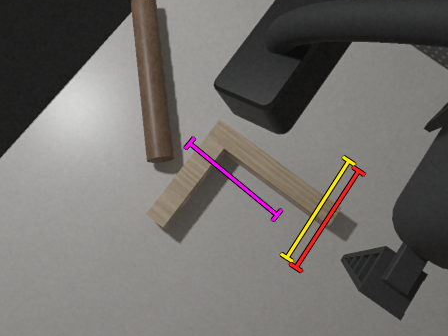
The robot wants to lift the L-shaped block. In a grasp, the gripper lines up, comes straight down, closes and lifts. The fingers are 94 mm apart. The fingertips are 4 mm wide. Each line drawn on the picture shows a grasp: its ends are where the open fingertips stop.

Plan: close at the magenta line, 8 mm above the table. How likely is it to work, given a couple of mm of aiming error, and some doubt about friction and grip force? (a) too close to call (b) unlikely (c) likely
c
